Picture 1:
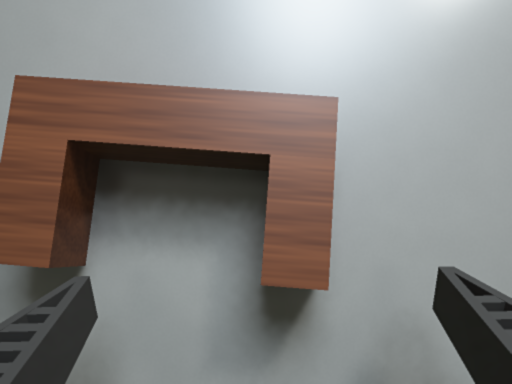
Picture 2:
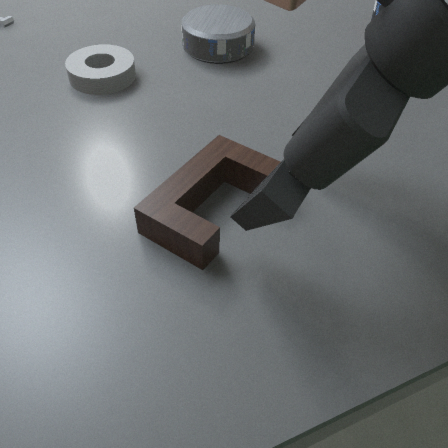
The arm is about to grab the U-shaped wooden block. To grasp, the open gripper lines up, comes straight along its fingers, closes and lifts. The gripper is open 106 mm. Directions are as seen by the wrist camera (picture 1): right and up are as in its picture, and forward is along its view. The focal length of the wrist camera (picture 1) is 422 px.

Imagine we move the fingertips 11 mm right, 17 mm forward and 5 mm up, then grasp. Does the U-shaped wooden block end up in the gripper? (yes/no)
yes

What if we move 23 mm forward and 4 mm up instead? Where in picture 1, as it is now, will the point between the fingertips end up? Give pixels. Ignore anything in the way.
(262, 267)
